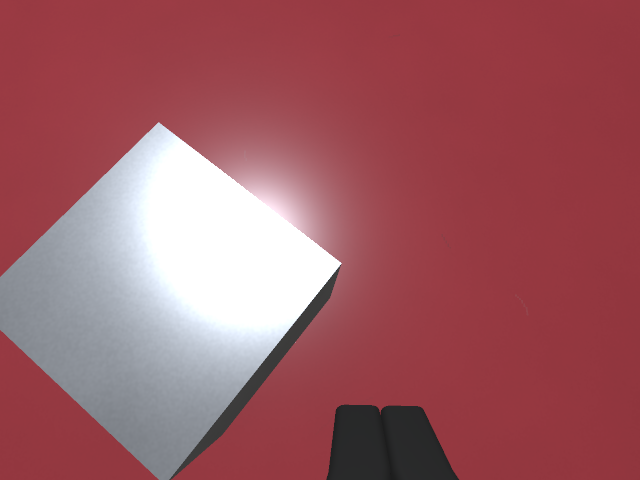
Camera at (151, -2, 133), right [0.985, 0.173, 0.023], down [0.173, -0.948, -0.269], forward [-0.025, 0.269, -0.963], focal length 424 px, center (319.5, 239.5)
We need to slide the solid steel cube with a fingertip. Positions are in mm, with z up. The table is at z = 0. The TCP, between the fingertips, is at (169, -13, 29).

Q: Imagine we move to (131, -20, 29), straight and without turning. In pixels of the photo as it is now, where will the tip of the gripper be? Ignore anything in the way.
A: (209, 426)

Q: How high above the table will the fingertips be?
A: 29 mm

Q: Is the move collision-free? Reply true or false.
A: false
